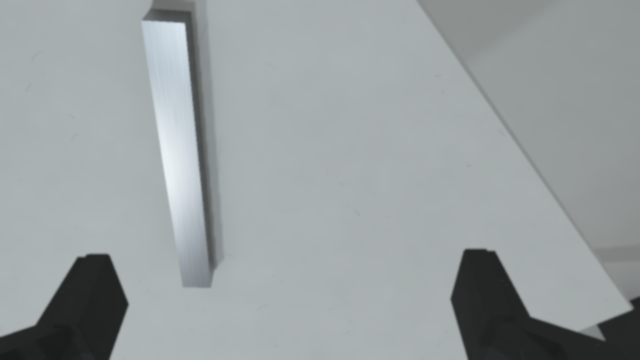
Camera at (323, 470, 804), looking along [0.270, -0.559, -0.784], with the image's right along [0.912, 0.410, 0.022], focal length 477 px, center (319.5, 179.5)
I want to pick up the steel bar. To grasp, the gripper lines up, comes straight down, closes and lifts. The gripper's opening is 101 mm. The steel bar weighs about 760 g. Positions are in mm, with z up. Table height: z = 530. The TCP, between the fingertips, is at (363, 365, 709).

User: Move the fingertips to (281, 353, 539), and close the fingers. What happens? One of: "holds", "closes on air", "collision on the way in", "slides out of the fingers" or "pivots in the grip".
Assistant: pivots in the grip

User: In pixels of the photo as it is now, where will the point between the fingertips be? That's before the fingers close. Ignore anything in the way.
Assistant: (150, 10)

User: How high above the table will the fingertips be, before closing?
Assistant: 9 mm

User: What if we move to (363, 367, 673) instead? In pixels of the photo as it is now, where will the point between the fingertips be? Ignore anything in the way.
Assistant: (294, 193)

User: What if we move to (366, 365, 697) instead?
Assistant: (299, 249)

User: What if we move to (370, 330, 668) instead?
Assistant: (278, 254)

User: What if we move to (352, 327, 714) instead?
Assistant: (217, 349)
